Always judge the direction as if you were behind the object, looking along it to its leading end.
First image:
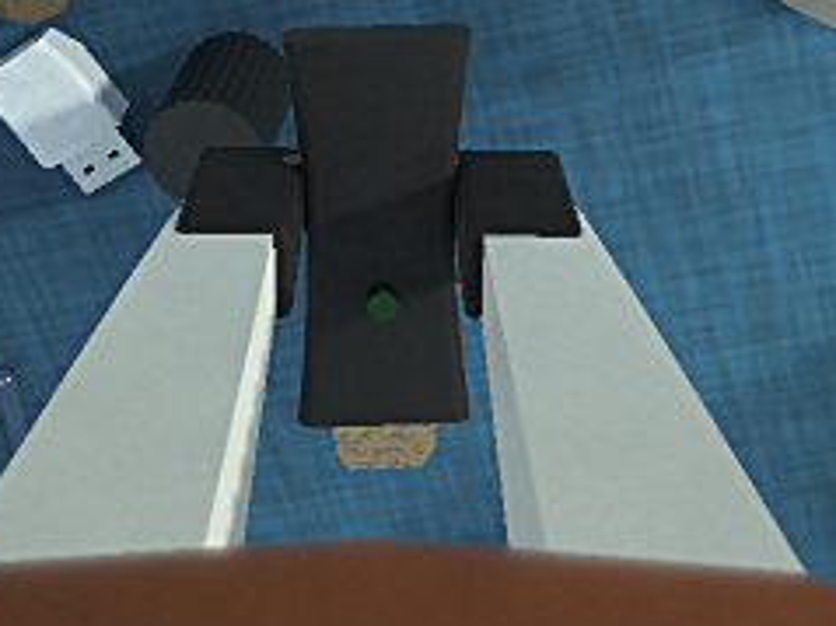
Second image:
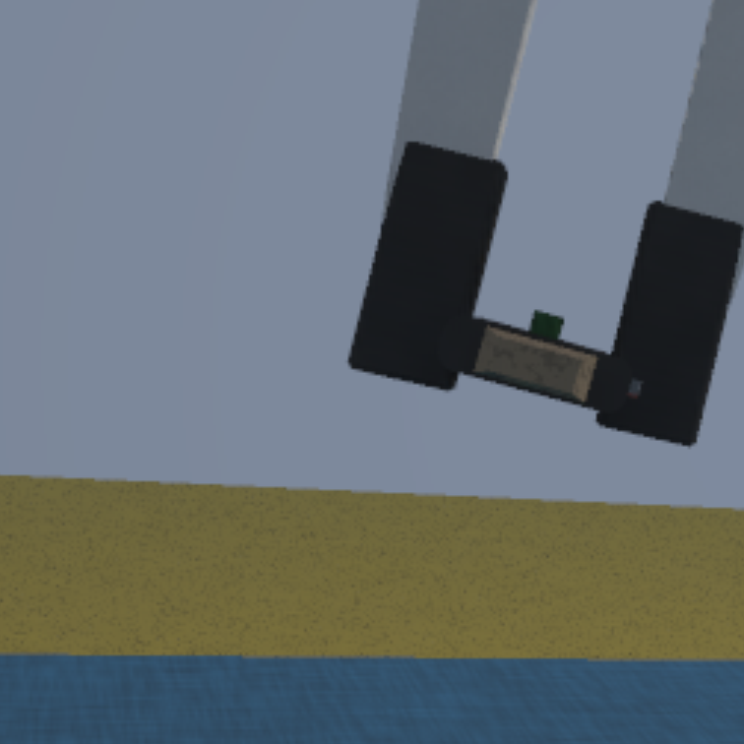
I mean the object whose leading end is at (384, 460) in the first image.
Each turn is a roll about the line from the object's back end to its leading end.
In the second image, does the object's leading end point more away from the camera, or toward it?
toward
